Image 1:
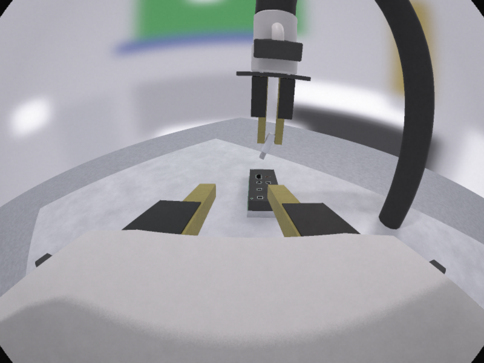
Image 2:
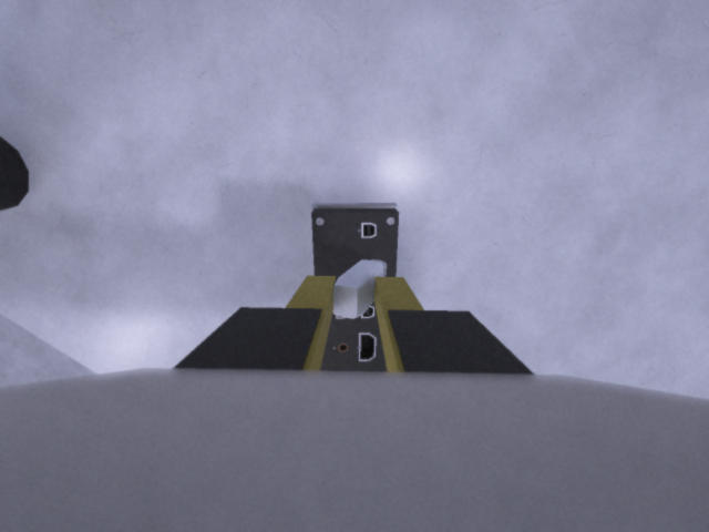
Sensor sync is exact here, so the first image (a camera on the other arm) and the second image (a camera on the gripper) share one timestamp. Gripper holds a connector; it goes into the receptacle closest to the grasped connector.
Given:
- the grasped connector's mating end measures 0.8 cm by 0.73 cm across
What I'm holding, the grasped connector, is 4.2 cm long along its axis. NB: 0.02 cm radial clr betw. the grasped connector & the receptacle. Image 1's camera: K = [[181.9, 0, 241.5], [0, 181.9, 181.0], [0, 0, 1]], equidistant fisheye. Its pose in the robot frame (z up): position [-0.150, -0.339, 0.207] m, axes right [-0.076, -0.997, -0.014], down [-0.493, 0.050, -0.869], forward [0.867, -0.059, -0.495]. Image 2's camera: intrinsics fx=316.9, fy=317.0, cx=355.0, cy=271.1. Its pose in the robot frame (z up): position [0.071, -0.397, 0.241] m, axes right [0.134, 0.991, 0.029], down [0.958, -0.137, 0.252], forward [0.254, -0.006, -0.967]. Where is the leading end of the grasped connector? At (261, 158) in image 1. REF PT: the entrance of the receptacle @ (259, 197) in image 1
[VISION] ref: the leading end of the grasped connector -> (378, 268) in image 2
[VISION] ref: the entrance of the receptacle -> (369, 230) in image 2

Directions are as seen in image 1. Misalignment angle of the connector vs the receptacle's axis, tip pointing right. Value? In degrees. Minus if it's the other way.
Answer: -22
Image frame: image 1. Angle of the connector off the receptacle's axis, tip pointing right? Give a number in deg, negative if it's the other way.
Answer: -22
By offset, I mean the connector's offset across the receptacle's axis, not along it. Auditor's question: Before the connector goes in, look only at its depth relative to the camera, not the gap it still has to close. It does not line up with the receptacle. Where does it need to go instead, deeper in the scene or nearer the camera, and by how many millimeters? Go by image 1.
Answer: Nearer the camera, 3 mm
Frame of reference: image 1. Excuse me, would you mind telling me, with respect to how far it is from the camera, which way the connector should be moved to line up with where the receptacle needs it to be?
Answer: Nearer the camera
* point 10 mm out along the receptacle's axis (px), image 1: (260, 192)
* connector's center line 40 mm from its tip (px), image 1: (271, 135)
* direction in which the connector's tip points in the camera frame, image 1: [-0.36, 0.83, 0.44]
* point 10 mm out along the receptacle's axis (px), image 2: (370, 233)
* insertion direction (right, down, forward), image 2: [-0.03, -0.34, 0.94]
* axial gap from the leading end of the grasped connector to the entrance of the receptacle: 68 mm
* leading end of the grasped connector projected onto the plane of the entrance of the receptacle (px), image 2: (368, 234)
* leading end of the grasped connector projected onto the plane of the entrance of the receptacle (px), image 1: (259, 196)
